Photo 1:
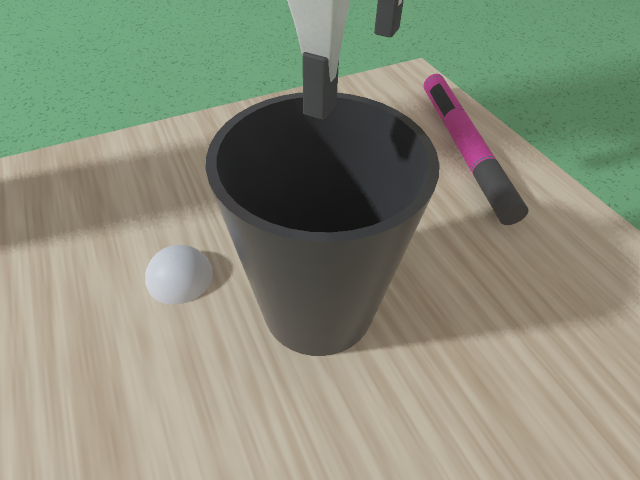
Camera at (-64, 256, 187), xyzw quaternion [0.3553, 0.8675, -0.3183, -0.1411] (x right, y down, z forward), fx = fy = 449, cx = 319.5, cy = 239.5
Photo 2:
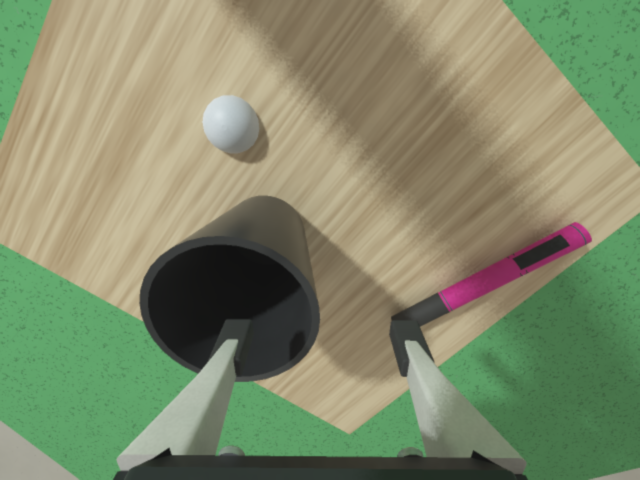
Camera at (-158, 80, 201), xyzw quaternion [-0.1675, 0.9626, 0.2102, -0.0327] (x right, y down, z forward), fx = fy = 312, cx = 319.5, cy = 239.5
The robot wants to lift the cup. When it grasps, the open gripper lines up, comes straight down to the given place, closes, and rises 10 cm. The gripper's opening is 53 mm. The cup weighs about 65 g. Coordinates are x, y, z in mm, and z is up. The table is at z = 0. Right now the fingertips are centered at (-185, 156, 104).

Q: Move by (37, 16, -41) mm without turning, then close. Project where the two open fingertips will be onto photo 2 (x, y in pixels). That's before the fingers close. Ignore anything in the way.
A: (191, 277) and (295, 277)

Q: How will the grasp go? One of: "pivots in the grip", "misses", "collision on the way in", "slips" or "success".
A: collision on the way in
